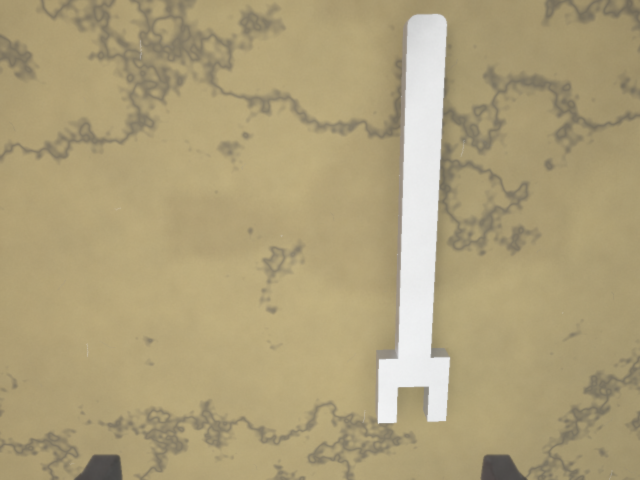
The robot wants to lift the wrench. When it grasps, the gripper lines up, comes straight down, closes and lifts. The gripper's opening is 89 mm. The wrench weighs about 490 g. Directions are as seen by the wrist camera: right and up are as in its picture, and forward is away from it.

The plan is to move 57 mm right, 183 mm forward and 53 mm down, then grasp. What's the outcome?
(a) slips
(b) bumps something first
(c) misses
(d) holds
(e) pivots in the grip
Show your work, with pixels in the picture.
Open fingertips: [332, 408] and [469, 408]
Their height above the table: 6 mm
Way in: clear.
The fingers overlap it by 6 mm from their tips.
Width at the pads: 43 mm
Once gripped, the pads press on it head-on.
Weight: about 490 g
Center of mass: [415, 258], 102 mm horizontally from the middle of where it's gripped
That's more twist than the pads can resist.
Answer: e

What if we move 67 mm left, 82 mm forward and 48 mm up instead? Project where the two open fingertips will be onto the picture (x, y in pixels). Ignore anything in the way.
[46, 258] and [257, 260]

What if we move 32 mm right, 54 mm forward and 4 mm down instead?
[274, 403] and [517, 404]

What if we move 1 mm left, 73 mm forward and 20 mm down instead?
[196, 428] and [415, 429]
